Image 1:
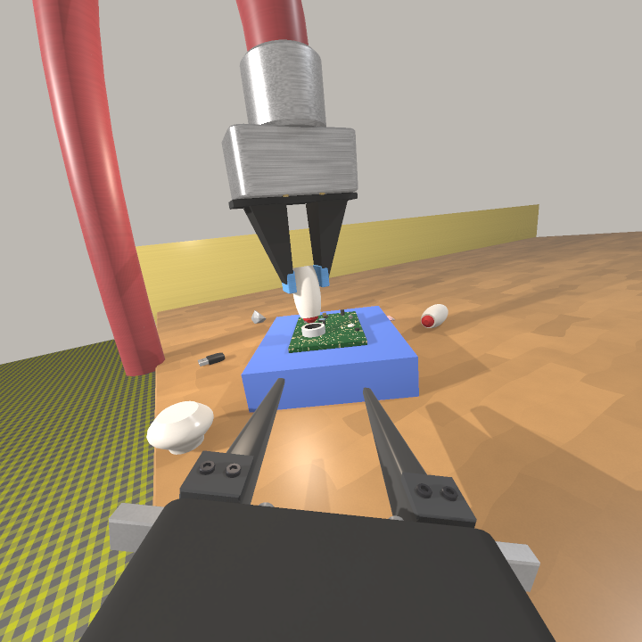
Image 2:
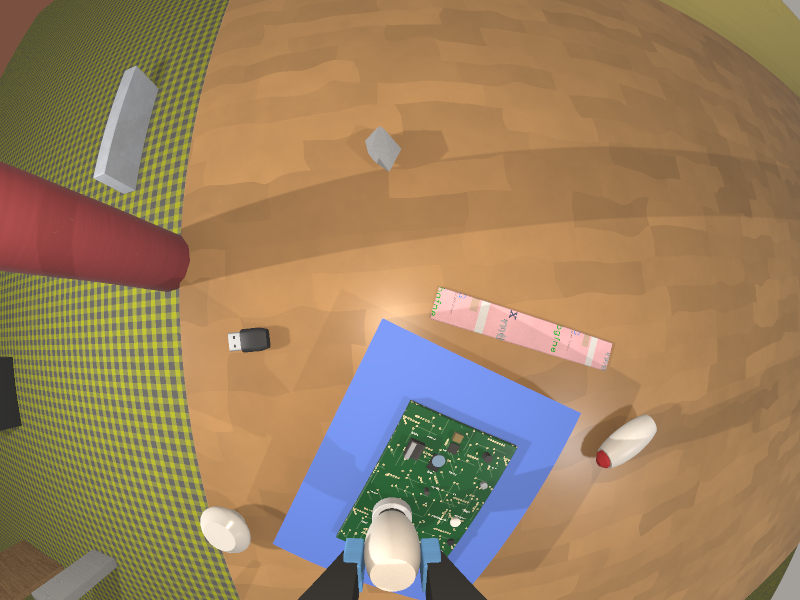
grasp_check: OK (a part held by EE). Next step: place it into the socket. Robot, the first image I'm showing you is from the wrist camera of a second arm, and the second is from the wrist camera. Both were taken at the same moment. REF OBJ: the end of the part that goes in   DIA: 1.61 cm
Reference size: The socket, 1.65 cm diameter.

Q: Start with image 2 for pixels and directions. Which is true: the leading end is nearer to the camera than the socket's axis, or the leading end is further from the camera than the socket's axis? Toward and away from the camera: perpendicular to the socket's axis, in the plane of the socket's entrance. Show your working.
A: Image 2: leading end at (391, 519), socket at (391, 519)
Image 1: leading end at (311, 322), socket at (313, 326)
Let g be the gap along the axis, d the offset away from image 2's camera, and s the offset to the right in image 2
s ≈ -0.2 mm
In image 2 it looks 0.0 mm out along the axis: 0.55 g + 0.84 d = 0.0
In image 1 it looks 4.1 mm out along the axis: 0.96 g - 0.27 d + 0.11 s = 4.1
Solving: g = 3.6 mm, d = -2.4 mm
Answer: Nearer
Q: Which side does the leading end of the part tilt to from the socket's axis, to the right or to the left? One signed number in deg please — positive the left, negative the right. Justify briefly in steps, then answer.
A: Leading end at (391, 519)
50 mm back along its center line: (392, 566)
If it were straight, that would be at (391, 573)
The difference has a component of 1.2 px to the right
At about 2.19 px/mm, that's 1.2 / 2.19 = 0.5 mm
Its rear end leans asin(0.5 / 50) = 1° that way, so its leading end points to the left
Answer: 1
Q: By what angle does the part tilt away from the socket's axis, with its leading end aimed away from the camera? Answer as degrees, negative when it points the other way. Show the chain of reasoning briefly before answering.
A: Leading end at (391, 519)
50 mm back along its center line: (392, 566)
If it were straight, that would be at (391, 573)
The difference has a component of 7.2 px nearer to the camera
At about 1.47 px/mm, that's 7.2 / 1.47 = 4.9 mm
Its rear end leans asin(4.9 / 50) = 6° that way, so its leading end points further from the camera
Answer: 6
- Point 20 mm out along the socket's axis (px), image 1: (310, 307)
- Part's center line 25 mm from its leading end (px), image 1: (307, 298)
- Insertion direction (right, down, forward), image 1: [0.12, 0.95, 0.28]
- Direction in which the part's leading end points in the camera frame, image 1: [0.15, 0.97, 0.18]
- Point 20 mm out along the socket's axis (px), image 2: (391, 538)
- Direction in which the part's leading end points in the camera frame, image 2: [-0.01, 0.15, 0.99]
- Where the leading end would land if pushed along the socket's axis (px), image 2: (391, 516)
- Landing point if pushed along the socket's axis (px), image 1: (311, 325)
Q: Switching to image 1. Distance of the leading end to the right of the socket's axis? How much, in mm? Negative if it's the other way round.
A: -1.1
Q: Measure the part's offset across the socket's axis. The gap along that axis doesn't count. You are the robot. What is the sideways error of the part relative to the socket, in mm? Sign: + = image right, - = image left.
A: -1.1 mm
